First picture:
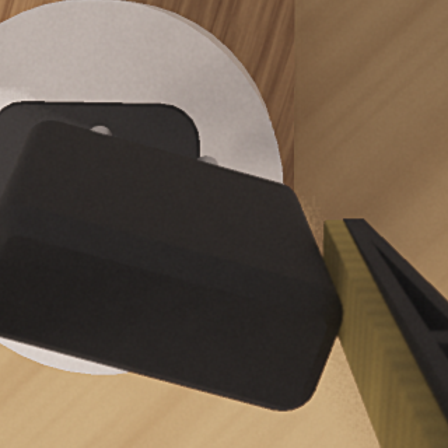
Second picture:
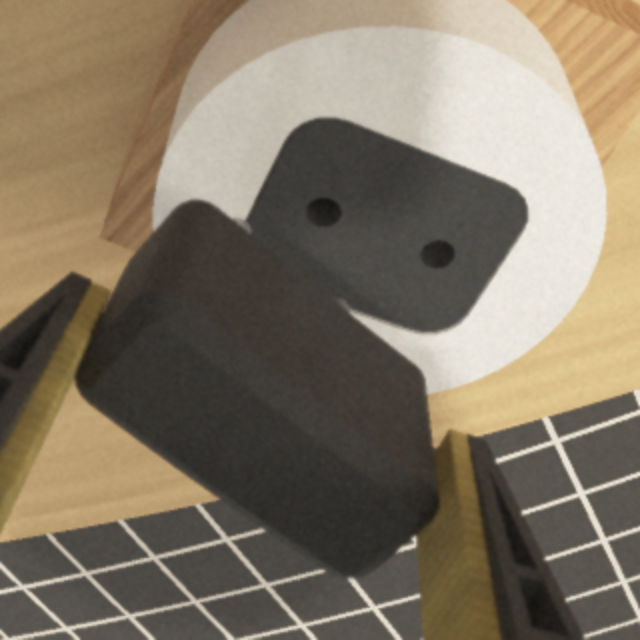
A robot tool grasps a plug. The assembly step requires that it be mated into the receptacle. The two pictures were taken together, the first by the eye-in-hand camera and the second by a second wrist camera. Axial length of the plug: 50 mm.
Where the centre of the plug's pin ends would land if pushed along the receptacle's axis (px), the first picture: (156, 146)
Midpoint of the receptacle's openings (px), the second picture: (381, 234)
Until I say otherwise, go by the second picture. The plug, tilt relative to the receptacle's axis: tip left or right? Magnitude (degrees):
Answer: Right, 1°
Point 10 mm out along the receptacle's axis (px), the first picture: (80, 201)
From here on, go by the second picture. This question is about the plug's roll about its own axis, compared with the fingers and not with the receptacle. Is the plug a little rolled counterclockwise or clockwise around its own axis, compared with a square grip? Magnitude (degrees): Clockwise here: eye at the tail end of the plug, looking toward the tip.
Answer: Clockwise, 17°
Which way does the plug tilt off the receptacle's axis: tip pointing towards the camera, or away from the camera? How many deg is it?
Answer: Away, 14°
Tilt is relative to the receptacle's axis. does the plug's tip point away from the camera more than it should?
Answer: yes
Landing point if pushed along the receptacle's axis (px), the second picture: (287, 247)
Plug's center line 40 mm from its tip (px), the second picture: (264, 411)
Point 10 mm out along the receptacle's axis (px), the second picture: (383, 274)
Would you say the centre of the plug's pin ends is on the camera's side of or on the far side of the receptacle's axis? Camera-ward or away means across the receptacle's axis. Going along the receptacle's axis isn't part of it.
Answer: Far side
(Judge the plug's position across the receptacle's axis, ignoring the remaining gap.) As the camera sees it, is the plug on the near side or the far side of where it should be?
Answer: the far side
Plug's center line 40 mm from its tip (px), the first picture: (154, 275)
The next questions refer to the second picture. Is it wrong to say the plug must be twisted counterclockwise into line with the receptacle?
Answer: No
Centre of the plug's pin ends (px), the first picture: (153, 151)
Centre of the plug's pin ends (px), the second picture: (286, 270)
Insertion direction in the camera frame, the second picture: [-0.02, -0.47, 0.88]
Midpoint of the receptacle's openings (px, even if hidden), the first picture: (91, 188)
